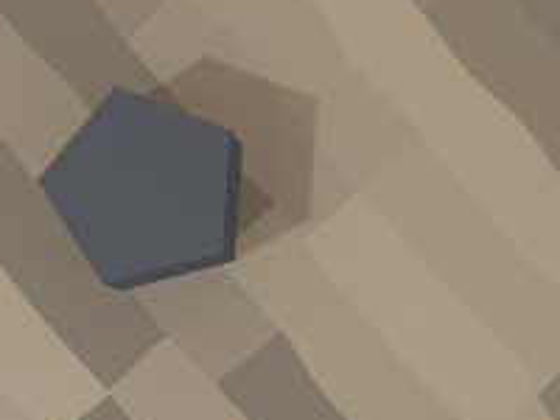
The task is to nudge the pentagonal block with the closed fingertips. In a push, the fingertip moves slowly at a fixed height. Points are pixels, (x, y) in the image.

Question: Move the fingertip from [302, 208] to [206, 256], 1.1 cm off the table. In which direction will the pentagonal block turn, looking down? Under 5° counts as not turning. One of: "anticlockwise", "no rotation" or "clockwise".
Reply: clockwise

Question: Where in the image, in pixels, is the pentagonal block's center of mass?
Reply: [149, 192]

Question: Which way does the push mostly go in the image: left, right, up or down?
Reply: left
